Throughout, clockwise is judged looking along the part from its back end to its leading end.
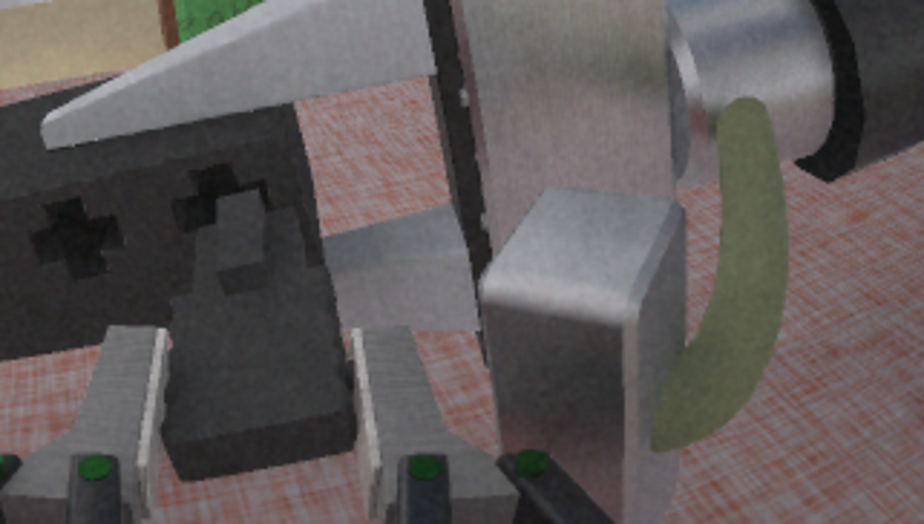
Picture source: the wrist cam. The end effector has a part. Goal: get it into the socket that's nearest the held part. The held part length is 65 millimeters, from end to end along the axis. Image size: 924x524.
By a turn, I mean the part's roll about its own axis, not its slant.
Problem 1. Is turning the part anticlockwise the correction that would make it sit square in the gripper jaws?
no
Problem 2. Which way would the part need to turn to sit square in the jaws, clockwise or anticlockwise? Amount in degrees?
clockwise, 14 degrees
